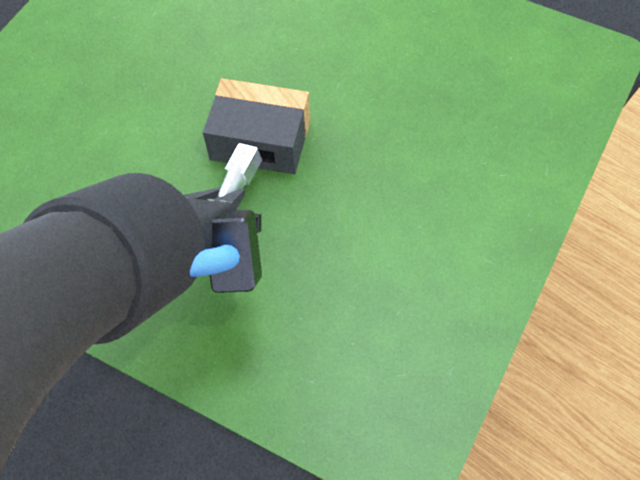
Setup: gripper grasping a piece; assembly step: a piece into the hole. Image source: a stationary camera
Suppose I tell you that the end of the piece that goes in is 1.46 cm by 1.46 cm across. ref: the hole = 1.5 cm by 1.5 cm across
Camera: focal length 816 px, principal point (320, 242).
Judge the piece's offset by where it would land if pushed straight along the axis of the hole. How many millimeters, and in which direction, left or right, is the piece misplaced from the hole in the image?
10.5 mm, left
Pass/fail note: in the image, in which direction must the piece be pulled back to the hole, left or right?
Right
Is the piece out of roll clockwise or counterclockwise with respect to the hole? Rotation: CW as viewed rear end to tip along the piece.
counterclockwise
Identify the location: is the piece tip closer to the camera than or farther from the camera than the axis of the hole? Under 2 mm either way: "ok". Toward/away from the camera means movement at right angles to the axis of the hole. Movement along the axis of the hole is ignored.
closer
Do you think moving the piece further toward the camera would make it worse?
Yes
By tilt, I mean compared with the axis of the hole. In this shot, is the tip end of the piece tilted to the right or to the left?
It's tilted to the right.
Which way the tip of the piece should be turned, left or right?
It should be turned to the left.
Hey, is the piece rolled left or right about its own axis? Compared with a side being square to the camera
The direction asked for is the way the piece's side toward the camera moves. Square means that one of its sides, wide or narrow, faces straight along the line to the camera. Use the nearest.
left
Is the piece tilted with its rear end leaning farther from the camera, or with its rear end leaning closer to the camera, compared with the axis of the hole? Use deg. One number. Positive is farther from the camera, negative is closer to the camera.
4
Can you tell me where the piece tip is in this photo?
(250, 151)
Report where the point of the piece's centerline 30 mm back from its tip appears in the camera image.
(232, 185)
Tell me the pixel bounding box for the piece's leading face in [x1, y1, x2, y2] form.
[239, 143, 261, 159]
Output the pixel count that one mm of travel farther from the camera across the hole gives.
0.7
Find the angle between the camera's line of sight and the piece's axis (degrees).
63°
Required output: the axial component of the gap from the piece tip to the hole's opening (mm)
4.0 mm
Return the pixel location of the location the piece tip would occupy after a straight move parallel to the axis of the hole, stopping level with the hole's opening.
(252, 147)
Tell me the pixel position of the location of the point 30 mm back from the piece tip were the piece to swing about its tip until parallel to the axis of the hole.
(240, 186)
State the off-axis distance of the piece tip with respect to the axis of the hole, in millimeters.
12.6 mm
